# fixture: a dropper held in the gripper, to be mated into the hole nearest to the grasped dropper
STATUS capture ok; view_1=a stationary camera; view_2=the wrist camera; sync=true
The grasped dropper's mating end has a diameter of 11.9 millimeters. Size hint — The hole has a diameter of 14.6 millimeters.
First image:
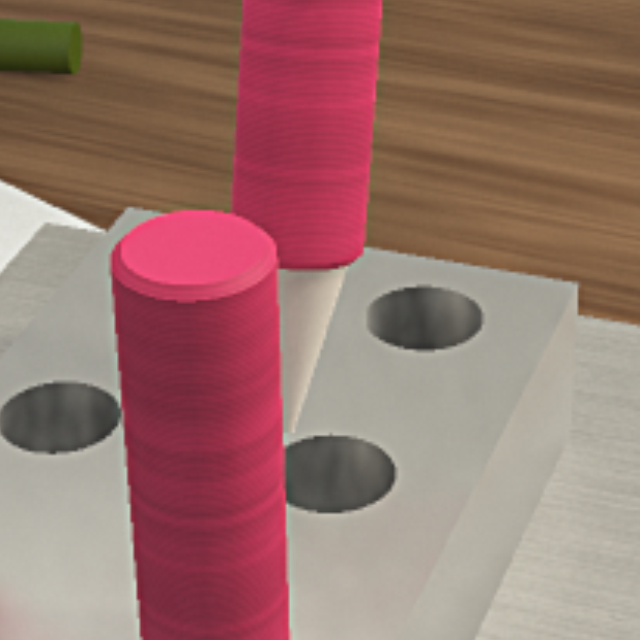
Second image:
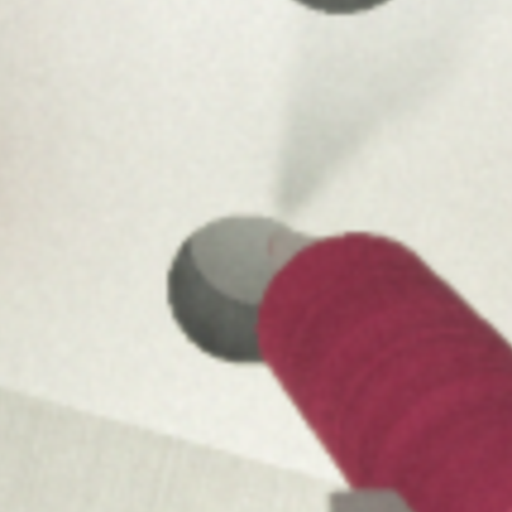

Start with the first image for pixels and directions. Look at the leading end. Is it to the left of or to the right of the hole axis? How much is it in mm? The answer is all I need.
left, 5 mm
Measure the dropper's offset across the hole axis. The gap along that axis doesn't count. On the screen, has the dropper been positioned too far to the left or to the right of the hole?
It has been positioned too far to the left.
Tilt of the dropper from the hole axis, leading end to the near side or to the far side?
near side
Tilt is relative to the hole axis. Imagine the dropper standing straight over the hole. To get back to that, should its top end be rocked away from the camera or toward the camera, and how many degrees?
Toward the camera, 17 degrees.
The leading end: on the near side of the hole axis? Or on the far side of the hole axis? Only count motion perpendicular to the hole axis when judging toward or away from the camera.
far side
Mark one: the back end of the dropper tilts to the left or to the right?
right
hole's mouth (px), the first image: (330, 473)
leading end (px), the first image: (283, 429)
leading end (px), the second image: (281, 241)
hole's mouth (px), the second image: (245, 290)
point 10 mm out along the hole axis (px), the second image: (237, 321)
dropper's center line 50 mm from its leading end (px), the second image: (474, 467)
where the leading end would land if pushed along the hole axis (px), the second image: (284, 232)
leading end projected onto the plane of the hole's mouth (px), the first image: (284, 452)
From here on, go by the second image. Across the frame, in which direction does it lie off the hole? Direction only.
right
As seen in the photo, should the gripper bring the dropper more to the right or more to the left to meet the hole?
It should bring it more to the left.
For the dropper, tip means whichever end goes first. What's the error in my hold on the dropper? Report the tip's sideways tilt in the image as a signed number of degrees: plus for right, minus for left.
-18°
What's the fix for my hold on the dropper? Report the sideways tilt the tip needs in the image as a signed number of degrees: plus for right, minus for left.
18°
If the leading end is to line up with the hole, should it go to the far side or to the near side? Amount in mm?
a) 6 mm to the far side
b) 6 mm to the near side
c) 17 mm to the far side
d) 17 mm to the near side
a
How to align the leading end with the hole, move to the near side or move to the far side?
far side
